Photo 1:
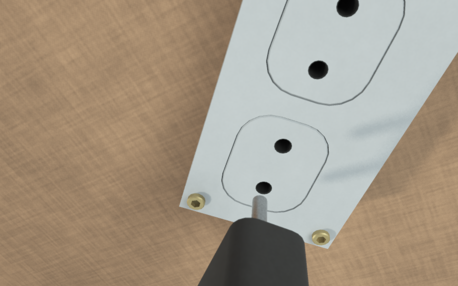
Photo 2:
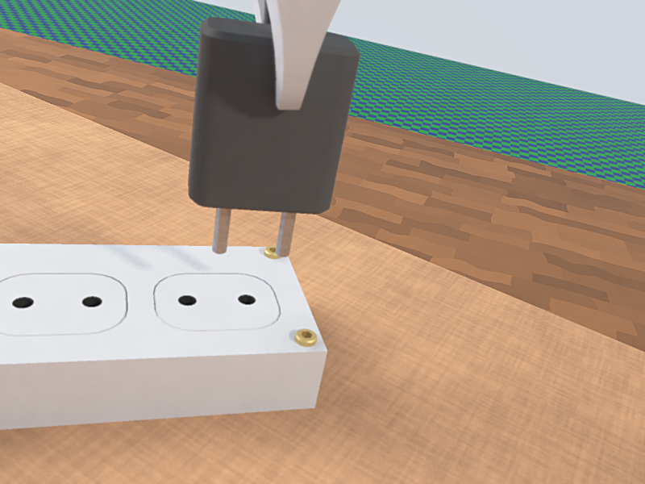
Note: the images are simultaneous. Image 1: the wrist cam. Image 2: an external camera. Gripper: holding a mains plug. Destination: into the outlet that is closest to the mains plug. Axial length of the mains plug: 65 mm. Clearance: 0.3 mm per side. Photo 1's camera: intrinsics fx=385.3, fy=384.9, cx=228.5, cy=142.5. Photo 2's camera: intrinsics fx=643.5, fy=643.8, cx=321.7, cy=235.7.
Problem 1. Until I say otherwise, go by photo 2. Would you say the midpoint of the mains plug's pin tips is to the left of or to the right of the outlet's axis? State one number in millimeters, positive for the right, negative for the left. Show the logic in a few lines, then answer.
Tip at (251, 253), outlet at (217, 300)
Gap along the axis ≈ 21.2 mm
Pushed straight in, it lands at (243, 310)
Its miss has a component of 26.7 px to the right
Scale that way ≈ 3.17 px/mm
Offset = 26.7 / 3.17 = 8.4 mm
Answer: 8.4

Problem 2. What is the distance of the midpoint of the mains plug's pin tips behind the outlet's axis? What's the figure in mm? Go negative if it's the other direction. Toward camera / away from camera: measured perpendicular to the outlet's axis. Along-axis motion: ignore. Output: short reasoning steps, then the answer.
Photo 2: tip at (251, 253), outlet at (217, 300)
Photo 1: tip at (247, 221), outlet at (273, 167)
Let g be the gap along the axis, d the offset away from photo 2's camera, and s the offset to the right in photo 2
s ≈ 8.4 mm
In photo 2 it looks 14.9 mm out along the axis: 0.82 g + 0.57 d - 0.01 s = 14.9
In photo 1 it looks -8.0 mm across the axis (right is positive): 0.84 d - 0.55 s = -8.0
Solving: g = 21.1 mm, d = -4.0 mm
Answer: -4.0

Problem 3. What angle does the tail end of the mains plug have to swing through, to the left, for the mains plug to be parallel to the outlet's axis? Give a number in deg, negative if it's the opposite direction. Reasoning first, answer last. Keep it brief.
Tip at (251, 253)
50 mm back along its center line: (273, 91)
If it were straight, that would be at (273, 91)
The difference has a component of 0.0 px to the right
At about 3.81 px/mm, that's 0.0 / 3.81 = 0.0 mm
Its tail end leans asin(0.0 / 50) = 0° that way
Answer: 0

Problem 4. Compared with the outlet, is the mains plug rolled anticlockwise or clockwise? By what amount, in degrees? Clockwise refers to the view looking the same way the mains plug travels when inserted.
4 degrees clockwise

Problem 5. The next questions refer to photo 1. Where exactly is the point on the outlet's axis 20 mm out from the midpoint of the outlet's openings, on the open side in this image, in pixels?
(273, 207)

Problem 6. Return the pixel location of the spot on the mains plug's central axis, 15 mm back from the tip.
(244, 259)

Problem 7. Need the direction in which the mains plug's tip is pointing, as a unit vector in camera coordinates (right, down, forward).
[0.09, -0.54, 0.84]

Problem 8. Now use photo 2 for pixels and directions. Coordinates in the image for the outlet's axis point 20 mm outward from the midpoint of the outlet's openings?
(223, 246)

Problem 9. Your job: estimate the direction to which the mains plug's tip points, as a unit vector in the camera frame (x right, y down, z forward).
[-0.17, 0.87, 0.47]

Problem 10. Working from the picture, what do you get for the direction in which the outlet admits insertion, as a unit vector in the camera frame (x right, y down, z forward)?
[-0.17, 0.87, 0.47]

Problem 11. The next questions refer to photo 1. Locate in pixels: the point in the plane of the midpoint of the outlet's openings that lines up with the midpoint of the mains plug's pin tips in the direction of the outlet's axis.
(250, 178)

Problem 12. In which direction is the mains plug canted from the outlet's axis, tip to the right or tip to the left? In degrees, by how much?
0 degrees
